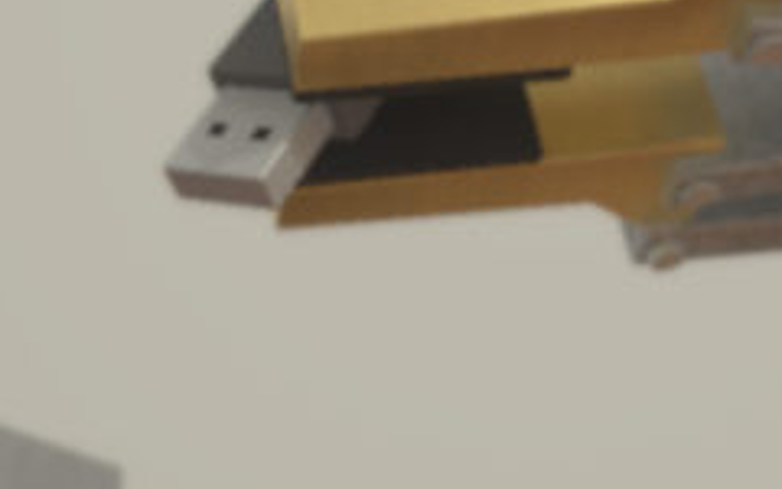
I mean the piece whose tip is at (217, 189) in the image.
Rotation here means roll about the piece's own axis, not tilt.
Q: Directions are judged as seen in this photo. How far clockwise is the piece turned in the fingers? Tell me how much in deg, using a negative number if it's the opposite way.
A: -30
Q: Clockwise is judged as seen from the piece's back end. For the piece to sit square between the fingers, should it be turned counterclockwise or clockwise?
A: counterclockwise
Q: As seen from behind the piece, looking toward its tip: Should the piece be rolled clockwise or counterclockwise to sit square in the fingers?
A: counterclockwise
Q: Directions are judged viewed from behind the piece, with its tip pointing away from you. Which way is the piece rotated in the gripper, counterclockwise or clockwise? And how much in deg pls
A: 30 degrees clockwise
